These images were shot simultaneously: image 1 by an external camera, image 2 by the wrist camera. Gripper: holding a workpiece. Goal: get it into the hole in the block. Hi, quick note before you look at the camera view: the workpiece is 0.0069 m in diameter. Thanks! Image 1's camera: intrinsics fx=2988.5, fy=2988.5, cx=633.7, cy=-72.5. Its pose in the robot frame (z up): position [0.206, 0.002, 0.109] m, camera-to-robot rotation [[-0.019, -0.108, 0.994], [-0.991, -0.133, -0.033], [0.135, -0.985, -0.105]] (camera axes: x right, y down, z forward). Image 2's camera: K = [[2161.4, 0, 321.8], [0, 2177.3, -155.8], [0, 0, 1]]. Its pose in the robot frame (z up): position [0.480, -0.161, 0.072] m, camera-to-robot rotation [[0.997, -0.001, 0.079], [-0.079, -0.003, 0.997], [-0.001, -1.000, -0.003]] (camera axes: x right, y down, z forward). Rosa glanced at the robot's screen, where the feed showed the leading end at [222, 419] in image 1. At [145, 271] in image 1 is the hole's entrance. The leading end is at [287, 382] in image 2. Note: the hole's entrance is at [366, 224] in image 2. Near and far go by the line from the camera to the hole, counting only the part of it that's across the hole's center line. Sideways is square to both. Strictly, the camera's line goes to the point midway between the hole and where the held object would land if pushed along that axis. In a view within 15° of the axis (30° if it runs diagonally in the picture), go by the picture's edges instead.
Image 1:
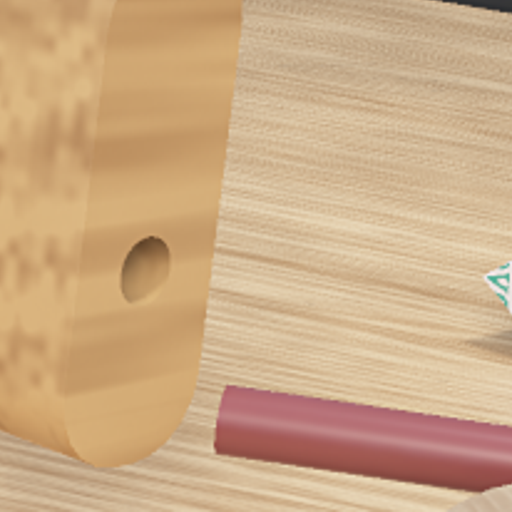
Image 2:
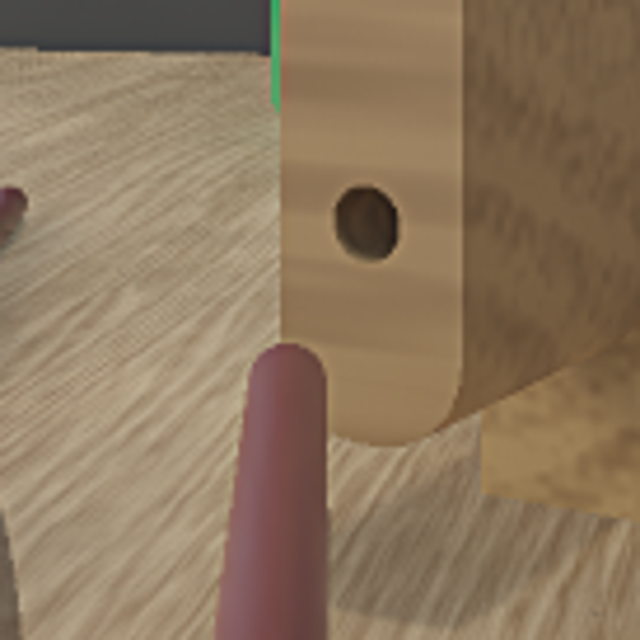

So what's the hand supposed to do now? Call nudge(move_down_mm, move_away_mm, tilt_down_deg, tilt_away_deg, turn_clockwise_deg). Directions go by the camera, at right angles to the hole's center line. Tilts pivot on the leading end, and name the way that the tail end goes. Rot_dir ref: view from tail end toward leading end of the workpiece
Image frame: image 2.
nudge(-10.7, -4.9, -11, 29, 0)
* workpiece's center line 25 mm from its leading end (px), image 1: [474, 456]
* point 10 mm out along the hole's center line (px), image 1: [219, 295]
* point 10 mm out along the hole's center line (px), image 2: [309, 241]
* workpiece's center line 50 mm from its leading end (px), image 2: [274, 578]
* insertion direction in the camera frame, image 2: [0.52, 0.00, 0.85]
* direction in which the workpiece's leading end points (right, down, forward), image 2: [0.00, 0.00, 1.00]
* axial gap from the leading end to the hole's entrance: 13 mm
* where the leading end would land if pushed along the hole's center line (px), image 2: [361, 352]
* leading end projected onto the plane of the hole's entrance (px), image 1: [128, 386]
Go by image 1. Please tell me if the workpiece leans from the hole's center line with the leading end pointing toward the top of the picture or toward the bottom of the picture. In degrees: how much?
down, 10.2°
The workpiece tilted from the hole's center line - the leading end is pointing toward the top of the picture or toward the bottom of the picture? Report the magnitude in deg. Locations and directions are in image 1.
down, 10.2°
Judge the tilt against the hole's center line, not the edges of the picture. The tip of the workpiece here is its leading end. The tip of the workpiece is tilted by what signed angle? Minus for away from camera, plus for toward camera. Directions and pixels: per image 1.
+29.8°
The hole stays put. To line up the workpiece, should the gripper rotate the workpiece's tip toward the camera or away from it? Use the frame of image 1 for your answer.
Rotate the tip 29.8° away from the camera.
